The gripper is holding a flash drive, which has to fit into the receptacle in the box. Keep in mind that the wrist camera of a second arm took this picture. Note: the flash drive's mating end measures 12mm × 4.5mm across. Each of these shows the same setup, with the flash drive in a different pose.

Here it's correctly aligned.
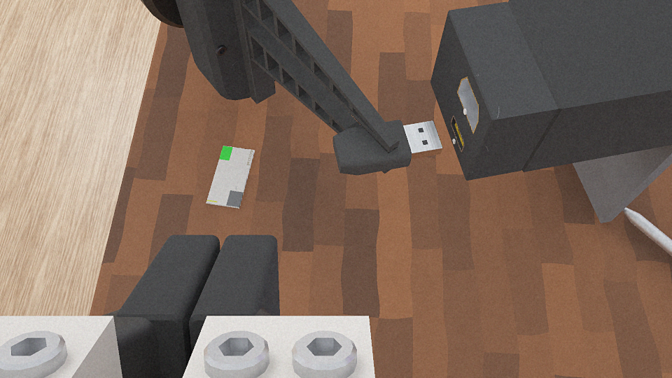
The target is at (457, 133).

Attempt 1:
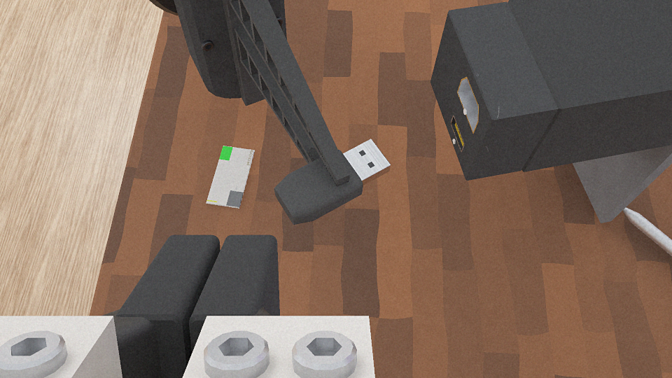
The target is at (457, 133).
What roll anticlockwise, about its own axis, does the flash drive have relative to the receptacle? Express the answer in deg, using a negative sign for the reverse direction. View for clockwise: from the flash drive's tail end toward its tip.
0
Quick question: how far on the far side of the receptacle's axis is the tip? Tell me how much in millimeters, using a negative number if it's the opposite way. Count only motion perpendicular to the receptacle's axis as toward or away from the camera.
-11.7
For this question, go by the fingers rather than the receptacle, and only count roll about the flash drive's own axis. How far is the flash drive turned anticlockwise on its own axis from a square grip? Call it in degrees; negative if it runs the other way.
0
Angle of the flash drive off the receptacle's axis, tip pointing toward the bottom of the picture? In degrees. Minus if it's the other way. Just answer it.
-17
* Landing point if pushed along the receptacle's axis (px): (470, 139)
